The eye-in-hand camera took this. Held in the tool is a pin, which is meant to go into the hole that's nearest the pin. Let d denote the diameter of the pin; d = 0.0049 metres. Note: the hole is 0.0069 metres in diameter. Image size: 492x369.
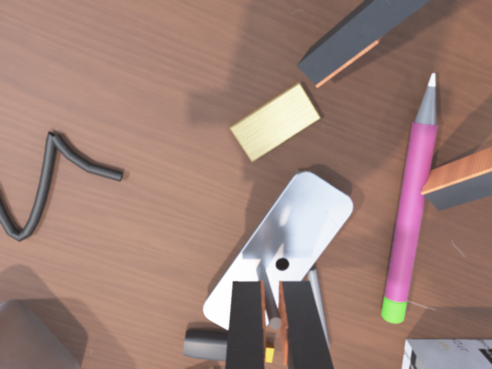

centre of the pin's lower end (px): (260, 270)
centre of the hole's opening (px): (282, 264)
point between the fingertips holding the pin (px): (270, 296)
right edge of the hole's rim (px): (289, 262)
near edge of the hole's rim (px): (280, 257)
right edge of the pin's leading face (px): (265, 268)
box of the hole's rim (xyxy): [275, 257, 289, 271]
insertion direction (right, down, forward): [-0.04, -0.26, 0.97]
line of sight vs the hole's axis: 26 degrees
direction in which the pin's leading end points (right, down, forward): [-0.09, -0.26, 0.96]
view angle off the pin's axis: 27 degrees
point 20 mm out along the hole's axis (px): (287, 284)
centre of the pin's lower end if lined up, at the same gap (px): (282, 264)
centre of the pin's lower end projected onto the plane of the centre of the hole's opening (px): (260, 269)
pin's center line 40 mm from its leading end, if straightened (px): (267, 315)
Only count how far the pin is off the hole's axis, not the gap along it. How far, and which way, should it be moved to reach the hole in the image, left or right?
10.5 mm right
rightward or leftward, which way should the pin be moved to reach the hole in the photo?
rightward
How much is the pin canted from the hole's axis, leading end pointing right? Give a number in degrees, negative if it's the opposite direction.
-3
